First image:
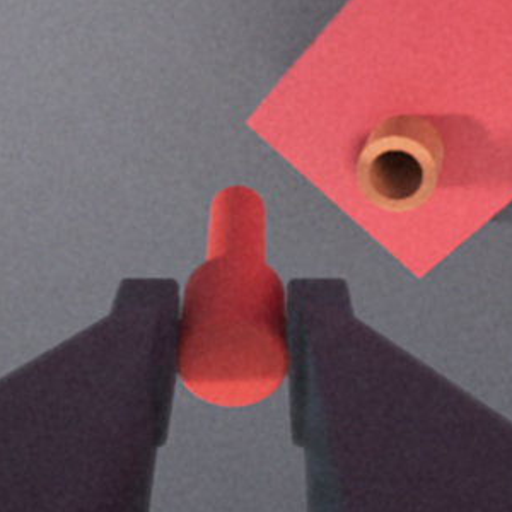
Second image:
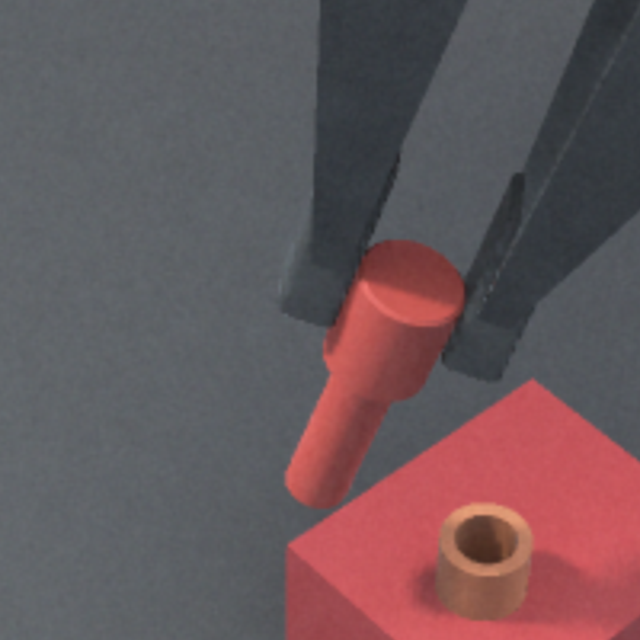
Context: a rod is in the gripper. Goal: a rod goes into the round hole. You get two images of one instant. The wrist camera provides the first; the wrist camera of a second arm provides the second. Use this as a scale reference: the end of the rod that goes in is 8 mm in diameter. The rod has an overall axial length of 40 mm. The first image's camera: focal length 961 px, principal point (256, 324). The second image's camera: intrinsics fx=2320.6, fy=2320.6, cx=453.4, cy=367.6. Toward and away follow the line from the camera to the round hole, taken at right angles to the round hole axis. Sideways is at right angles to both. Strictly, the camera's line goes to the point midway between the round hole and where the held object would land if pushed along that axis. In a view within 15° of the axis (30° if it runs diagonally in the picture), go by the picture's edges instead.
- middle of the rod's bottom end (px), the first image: (237, 209)
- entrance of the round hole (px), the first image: (395, 174)
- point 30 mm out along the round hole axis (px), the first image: (360, 268)
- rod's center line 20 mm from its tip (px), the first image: (235, 277)
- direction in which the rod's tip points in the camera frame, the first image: [0.00, -0.55, 0.83]
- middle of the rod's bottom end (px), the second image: (316, 482)
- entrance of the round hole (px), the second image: (486, 539)
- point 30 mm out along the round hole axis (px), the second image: (504, 381)
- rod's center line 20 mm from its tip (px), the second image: (362, 385)
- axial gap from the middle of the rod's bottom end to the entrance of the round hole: 10.8 mm
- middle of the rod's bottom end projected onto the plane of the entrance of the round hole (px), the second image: (314, 537)
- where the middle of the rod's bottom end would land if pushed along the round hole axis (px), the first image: (256, 180)
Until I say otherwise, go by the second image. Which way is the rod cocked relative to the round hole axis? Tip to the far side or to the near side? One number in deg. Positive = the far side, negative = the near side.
2
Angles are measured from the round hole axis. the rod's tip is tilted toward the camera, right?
no
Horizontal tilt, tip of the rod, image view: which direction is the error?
Left
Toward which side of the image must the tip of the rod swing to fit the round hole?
Right
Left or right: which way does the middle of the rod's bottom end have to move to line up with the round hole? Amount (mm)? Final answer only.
right, 22.2 mm
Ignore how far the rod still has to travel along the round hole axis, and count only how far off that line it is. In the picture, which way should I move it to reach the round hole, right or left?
right
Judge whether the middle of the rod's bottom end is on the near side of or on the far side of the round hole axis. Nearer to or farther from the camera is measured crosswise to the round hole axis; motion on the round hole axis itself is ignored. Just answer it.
near side
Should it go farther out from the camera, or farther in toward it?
Farther out from the camera, 1.7 mm.
